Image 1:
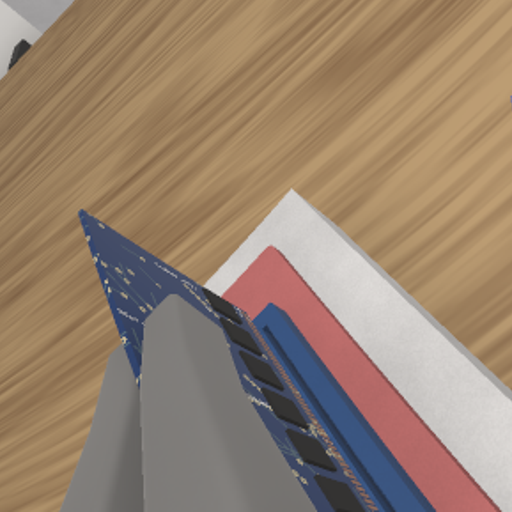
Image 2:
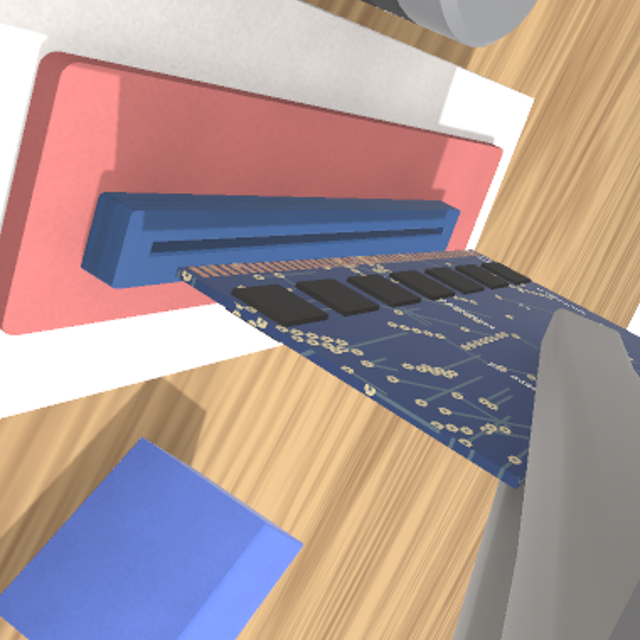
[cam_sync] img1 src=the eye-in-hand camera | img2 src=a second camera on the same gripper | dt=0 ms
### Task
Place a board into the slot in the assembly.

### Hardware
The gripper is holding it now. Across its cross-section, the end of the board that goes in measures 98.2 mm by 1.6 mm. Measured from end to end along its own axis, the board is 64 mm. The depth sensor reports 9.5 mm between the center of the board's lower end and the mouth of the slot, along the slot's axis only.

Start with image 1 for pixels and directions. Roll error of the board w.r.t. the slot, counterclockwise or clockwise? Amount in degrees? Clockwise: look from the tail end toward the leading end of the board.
Clockwise, 1°
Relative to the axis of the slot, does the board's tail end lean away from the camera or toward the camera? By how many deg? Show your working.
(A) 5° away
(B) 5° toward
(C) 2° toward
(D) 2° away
Leading end at (318, 426)
50 mm back along its center line: (172, 358)
If it were straight, that would be at (170, 353)
The difference has a component of 4.7 px toward the camera
At about 2.92 px/mm, that's 4.7 / 2.92 = 1.6 mm
Its tail end leans asin(1.6 / 50) = 2° that way, so its leading end points away from the camera
So: C
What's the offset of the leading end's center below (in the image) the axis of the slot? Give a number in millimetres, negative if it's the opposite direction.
0.5
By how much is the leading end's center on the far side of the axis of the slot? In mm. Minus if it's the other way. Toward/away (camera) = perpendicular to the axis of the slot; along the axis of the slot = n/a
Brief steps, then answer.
Image 1: leading end at (318, 426), slot at (334, 431)
Image 2: leading end at (366, 258), slot at (340, 237)
Let g be the gap along the axis, d the offset away from image 1's camera, and s the offset downward in image 1
s ≈ 0.5 mm
In image 1 it looks 4.0 mm out along the axis: 0.64 g + 0.77 d = 4.0
In image 2 it looks 1.4 mm across the axis (down is positive): -0.68 d - 0.73 s = 1.4
Solving: g = 9.4 mm, d = -2.6 mm
So: -2.6
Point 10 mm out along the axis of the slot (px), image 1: (310, 421)
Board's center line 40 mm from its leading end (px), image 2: (518, 343)
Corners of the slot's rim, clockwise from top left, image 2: (166, 242), (441, 228), (439, 234), (163, 253)
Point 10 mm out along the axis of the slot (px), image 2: (376, 256)
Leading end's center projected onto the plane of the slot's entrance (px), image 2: (332, 240)
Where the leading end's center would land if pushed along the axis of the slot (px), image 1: (340, 436)
